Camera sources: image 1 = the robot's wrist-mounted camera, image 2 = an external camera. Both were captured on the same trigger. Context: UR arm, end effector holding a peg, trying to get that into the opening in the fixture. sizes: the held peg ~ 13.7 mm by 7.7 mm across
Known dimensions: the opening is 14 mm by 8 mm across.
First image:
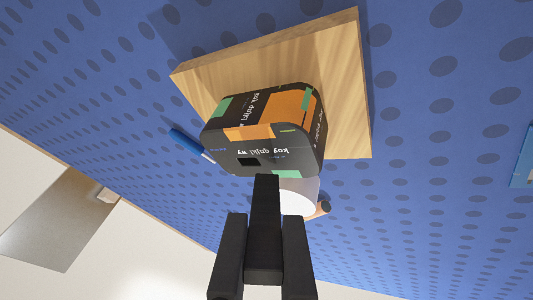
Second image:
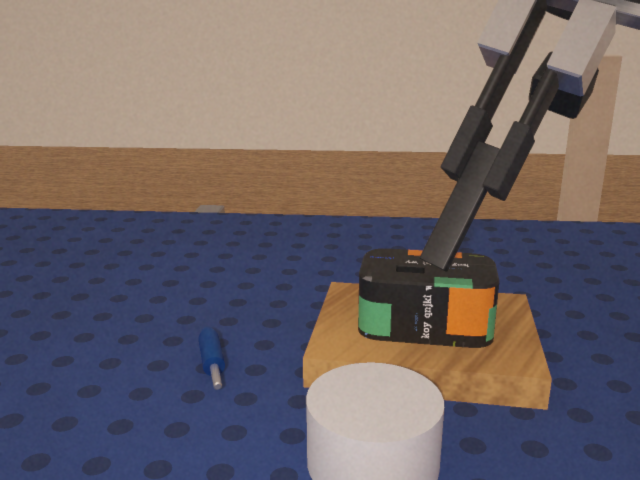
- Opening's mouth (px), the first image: (248, 162)
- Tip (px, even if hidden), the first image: (266, 179)
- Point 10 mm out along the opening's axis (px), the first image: (242, 176)
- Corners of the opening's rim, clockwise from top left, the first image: (235, 158), (255, 157), (261, 166), (242, 166)
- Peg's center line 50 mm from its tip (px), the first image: (264, 248)
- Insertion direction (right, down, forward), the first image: [0.28, -0.76, 0.59]
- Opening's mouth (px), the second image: (410, 269)
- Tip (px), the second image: (432, 265)
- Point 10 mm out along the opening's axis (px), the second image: (411, 250)
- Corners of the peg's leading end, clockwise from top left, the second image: (419, 258), (443, 270), (446, 271), (423, 260)
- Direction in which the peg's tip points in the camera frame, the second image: [-0.44, 0.90, 0.04]
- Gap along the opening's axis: 0.61 cm
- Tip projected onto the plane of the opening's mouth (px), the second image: (432, 277)
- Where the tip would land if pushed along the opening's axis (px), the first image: (269, 170)
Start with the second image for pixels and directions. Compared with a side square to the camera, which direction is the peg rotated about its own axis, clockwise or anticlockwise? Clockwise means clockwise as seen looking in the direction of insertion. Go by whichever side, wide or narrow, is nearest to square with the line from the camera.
Clockwise
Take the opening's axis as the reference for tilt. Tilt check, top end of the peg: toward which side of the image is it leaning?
Right
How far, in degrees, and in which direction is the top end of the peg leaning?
23° to the right
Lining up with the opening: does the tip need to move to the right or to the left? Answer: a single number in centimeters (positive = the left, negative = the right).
1.07
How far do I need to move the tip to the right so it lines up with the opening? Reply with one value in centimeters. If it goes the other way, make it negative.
-1.07
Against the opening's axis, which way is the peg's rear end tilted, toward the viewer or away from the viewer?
Away
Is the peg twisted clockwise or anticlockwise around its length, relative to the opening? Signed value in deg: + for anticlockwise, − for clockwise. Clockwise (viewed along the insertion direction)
-21
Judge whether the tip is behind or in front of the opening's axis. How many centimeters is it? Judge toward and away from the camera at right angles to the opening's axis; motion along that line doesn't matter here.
In front, 0.83 cm
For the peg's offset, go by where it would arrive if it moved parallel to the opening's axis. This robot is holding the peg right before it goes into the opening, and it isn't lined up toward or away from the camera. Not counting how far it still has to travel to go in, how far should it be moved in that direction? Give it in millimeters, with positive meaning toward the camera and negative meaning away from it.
-8.3 mm
